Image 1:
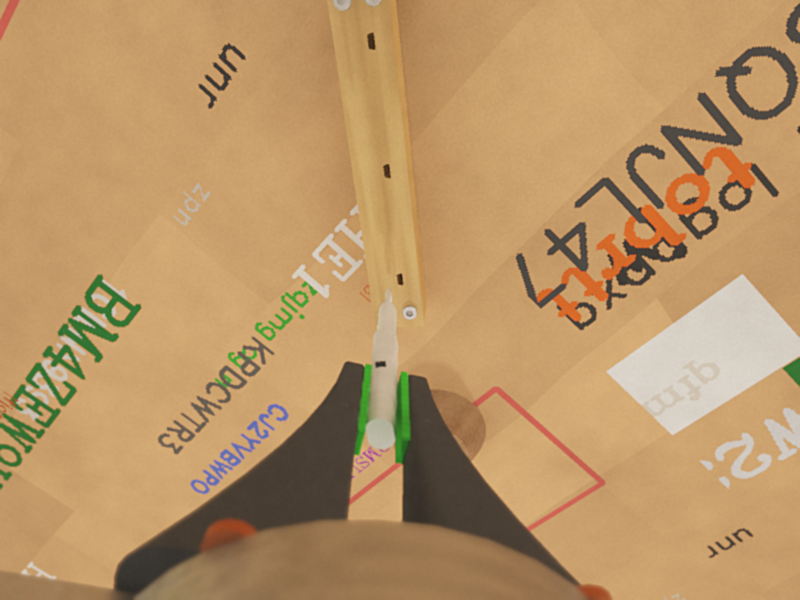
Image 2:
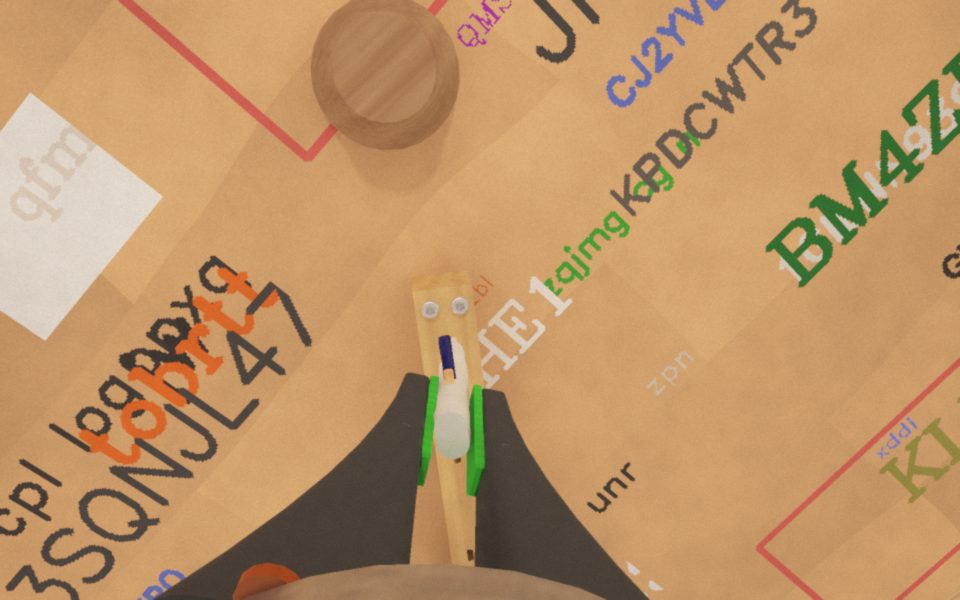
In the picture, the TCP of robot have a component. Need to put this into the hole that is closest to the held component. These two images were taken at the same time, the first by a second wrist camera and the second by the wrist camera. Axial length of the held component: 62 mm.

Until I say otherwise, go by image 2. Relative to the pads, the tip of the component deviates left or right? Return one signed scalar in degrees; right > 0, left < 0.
1

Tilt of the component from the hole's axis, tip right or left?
Right

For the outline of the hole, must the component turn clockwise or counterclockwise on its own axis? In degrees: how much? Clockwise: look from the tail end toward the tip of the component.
0 deg

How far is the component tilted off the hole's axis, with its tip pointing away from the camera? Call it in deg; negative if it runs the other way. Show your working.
If it were straight, the component would be seen about 20° from end-on
It's seen about 15° from end-on
Its tail end leans 20 - 15 = 5° closer to the camera, so its tip points farther from the camera
Final answer: 5

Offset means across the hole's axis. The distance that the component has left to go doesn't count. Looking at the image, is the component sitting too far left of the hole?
No

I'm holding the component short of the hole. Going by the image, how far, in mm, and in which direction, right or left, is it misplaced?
3.5 mm, right

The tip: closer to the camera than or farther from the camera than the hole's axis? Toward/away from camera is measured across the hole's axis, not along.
Closer

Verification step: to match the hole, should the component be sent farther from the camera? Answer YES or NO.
YES

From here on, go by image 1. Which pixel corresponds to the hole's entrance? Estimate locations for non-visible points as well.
(400, 279)

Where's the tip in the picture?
(388, 293)

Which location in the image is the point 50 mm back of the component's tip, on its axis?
(382, 397)

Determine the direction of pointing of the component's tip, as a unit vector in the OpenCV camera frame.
[0.01, -0.49, 0.87]

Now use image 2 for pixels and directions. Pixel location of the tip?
(454, 343)

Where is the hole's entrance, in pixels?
(442, 347)

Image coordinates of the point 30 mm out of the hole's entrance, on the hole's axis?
(450, 391)

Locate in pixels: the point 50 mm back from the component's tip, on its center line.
(452, 410)

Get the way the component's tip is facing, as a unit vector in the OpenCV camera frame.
[-0.02, -0.19, 0.98]

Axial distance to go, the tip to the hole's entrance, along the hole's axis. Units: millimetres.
4.9 mm

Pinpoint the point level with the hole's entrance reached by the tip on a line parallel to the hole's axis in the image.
(453, 337)

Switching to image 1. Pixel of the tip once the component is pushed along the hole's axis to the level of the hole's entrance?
(390, 287)
